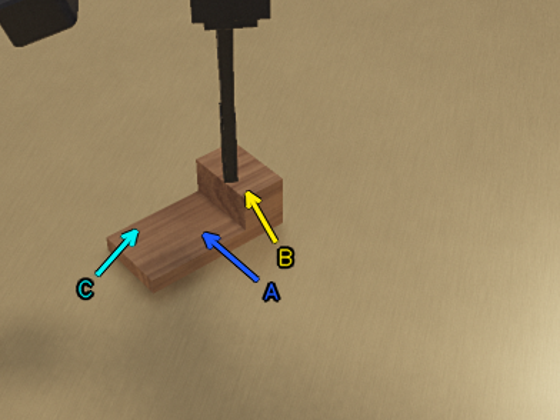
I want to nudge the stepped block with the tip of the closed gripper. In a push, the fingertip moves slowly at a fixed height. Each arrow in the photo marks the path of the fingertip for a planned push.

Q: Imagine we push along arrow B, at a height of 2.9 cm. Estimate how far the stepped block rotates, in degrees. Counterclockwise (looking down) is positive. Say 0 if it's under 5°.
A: 15
